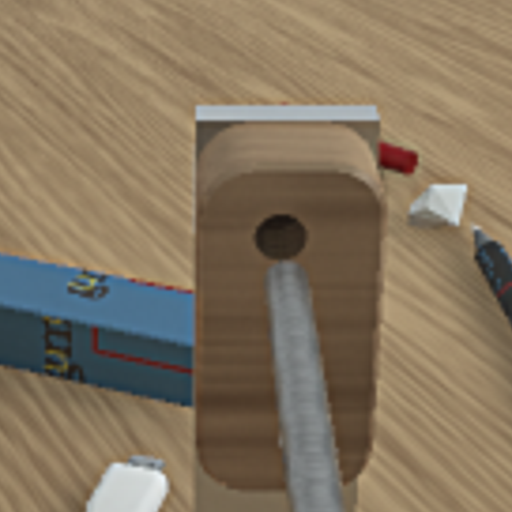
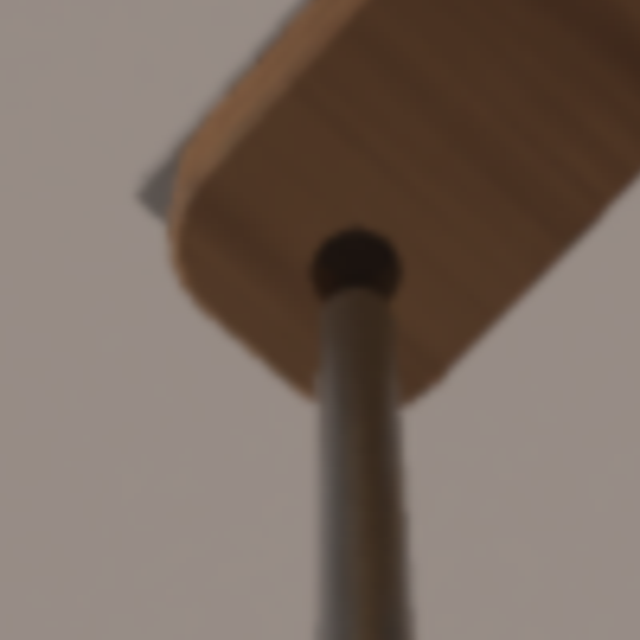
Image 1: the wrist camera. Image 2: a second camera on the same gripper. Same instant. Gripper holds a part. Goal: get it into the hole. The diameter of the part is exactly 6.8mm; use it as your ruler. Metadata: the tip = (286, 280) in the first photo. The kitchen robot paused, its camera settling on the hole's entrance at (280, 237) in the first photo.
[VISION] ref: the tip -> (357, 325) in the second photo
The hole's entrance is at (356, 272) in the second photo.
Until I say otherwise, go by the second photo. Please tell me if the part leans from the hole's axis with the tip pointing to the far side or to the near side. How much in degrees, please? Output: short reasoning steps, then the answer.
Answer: If it were straight, the part would be seen about 19° from end-on
It's seen about 19° from end-on
Its tail end leans 19 - 19 = 0°
Final answer: 0°
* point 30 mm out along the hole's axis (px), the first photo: (294, 336)
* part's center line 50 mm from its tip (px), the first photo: (313, 486)
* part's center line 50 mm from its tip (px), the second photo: (363, 554)
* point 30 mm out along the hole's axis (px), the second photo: (359, 384)
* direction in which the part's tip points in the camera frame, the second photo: [0.00, -0.45, 0.89]
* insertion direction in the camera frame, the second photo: [0.00, -0.45, 0.89]
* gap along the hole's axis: 14.3 mm
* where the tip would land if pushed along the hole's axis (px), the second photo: (356, 274)
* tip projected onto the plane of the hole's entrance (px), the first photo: (280, 236)

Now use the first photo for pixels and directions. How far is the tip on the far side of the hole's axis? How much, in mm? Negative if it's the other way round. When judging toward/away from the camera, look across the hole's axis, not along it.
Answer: -0.2
